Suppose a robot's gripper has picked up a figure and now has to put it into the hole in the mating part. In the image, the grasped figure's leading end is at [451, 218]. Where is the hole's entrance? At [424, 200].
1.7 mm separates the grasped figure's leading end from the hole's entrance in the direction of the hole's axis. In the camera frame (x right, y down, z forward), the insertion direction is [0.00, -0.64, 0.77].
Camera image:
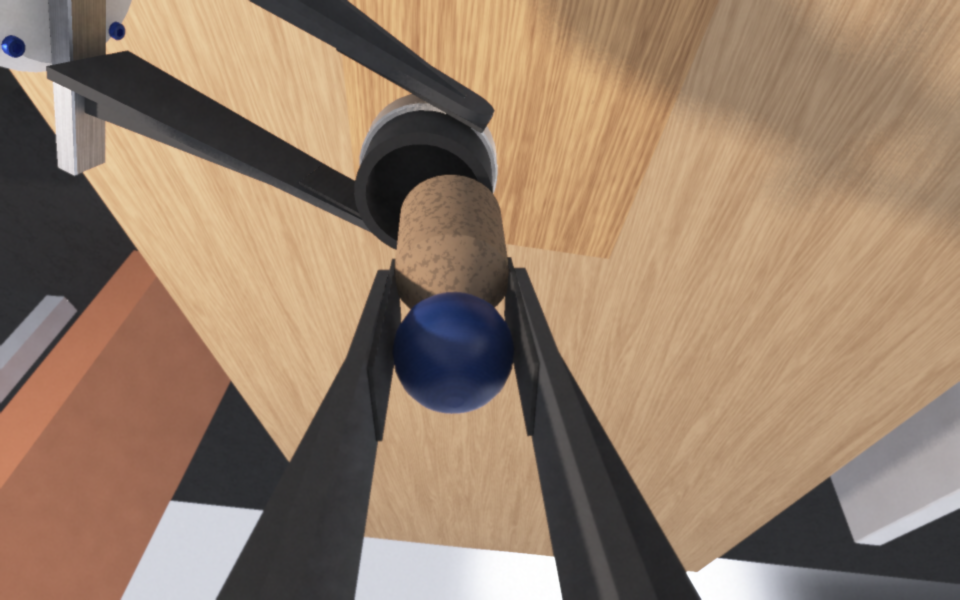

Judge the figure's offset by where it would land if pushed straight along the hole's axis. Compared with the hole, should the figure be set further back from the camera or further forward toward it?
Further forward

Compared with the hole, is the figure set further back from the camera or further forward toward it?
Further back
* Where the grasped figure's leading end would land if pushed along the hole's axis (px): [451, 215]

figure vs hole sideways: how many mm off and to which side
7.2 mm, right
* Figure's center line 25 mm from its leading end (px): [452, 286]
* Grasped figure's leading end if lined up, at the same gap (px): [423, 203]
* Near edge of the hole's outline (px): [429, 145]

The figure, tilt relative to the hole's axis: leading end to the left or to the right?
Left

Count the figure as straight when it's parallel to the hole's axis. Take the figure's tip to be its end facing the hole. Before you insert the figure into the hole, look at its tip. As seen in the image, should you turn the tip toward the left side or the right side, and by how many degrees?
The right side, 3.5 degrees
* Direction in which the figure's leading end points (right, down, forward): [-0.05, -0.69, 0.72]
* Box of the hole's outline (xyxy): [365, 144, 481, 248]
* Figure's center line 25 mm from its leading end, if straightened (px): [446, 279]

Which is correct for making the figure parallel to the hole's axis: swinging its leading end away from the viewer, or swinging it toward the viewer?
Away
